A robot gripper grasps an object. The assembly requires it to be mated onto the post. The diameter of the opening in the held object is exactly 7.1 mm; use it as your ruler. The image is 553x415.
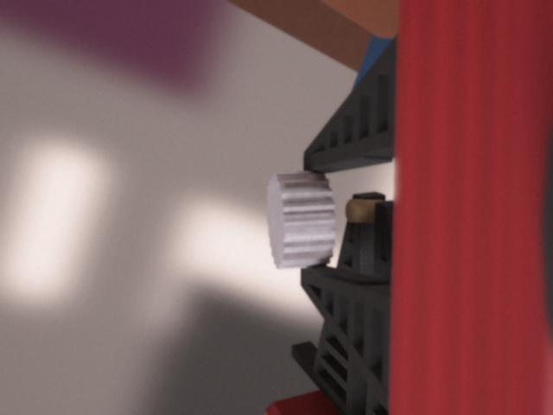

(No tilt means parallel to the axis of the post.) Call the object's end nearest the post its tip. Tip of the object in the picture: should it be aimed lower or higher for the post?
lower
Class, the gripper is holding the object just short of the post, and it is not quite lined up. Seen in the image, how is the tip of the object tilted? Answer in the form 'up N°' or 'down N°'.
up 5°
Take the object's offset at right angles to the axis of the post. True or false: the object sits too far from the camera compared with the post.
True
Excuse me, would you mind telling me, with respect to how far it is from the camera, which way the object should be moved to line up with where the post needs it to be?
Nearer the camera
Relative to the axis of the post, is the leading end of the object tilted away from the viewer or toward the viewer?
Toward
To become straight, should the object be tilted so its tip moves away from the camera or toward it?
It should be tilted so its tip moves away from the camera.
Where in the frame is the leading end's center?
[321, 218]
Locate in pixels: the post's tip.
[351, 210]
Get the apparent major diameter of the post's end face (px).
23 px
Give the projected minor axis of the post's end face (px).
12 px
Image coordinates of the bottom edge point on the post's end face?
[350, 222]
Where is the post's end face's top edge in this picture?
[351, 199]
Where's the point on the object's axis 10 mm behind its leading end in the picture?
[288, 220]
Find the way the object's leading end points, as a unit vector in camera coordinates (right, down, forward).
[0.98, -0.05, 0.18]
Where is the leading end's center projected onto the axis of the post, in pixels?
[326, 209]
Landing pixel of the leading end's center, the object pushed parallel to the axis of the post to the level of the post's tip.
[346, 219]
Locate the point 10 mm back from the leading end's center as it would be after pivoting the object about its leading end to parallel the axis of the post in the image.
[290, 217]
